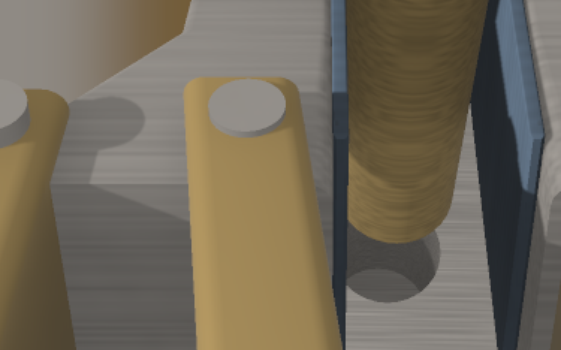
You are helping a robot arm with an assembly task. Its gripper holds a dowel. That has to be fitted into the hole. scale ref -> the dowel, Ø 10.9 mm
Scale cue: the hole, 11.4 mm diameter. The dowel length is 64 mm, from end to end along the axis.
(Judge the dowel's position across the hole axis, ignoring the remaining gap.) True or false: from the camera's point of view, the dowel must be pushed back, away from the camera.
True
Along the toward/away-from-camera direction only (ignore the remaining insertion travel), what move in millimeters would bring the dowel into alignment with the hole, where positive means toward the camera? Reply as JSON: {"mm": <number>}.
{"mm": -1}
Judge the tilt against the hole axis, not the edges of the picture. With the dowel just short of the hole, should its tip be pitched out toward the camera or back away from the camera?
Back away from the camera
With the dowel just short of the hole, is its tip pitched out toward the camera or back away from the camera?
Out toward the camera
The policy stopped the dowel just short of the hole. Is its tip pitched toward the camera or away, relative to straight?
Its tip is pitched toward the camera.
